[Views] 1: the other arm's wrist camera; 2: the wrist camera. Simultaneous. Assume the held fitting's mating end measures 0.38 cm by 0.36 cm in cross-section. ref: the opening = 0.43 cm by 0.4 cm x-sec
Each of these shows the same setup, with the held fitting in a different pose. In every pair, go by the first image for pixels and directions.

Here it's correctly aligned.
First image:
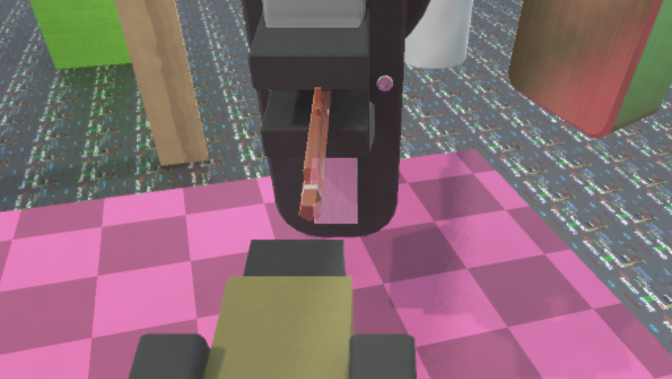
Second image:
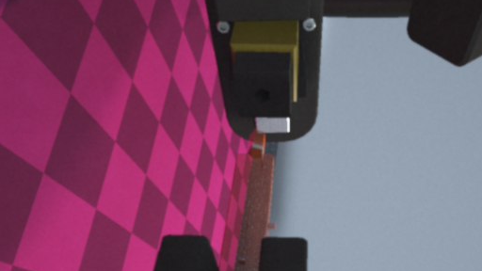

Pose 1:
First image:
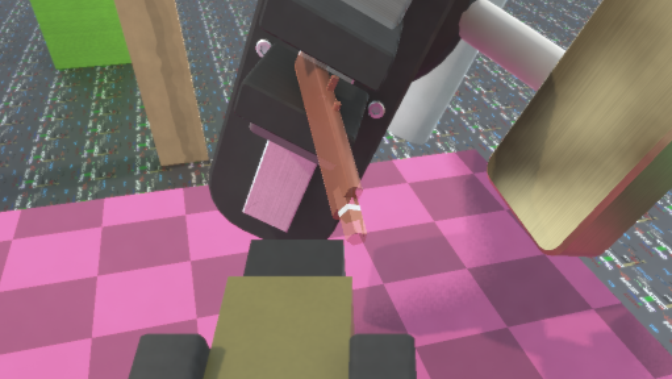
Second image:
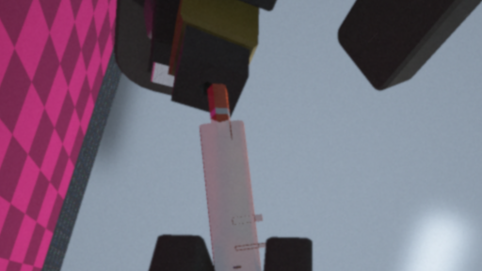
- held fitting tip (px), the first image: [357, 238]

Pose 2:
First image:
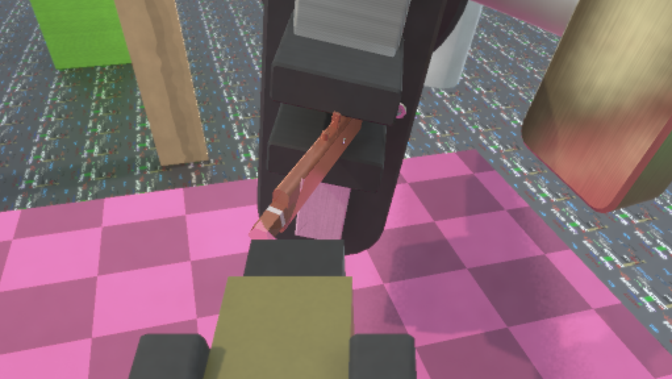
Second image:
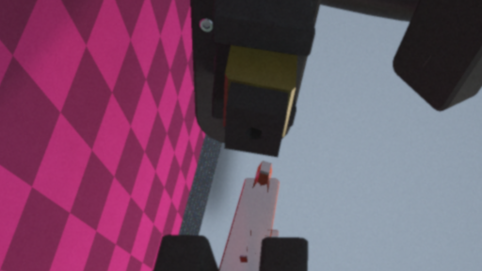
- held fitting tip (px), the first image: [258, 237]

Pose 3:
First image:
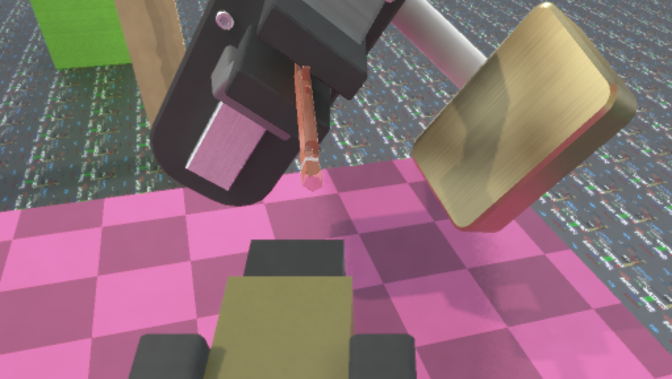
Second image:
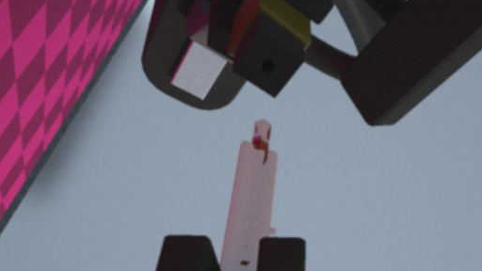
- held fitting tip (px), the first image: [312, 183]

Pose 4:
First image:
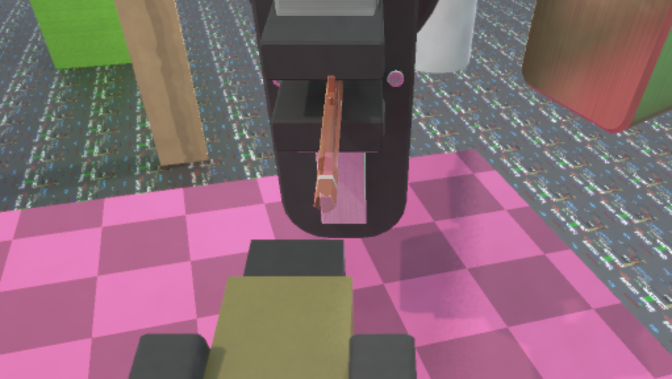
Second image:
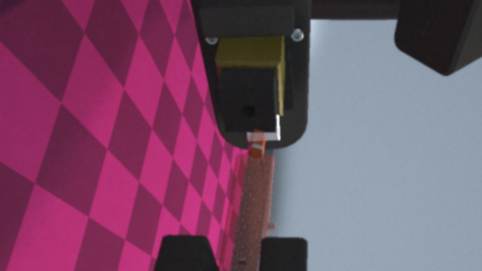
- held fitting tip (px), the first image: [324, 204]

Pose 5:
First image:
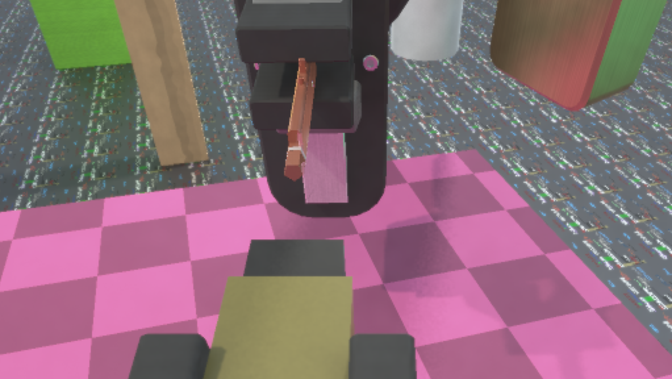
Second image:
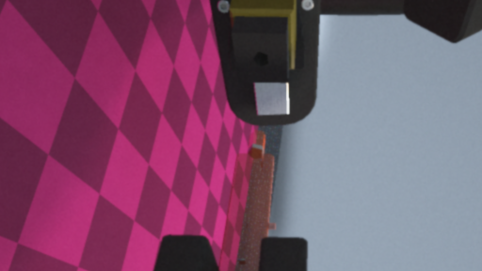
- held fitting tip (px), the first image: [293, 172]
